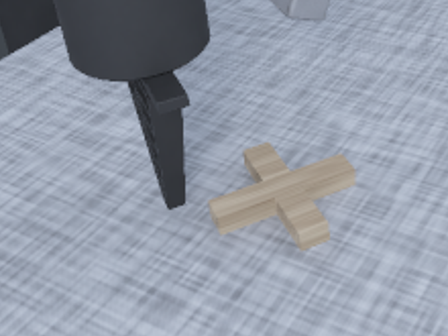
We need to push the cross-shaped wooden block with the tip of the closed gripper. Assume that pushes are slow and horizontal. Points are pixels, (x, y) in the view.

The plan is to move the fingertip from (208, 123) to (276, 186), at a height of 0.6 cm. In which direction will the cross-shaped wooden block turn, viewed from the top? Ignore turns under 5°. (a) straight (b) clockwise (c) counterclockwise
a
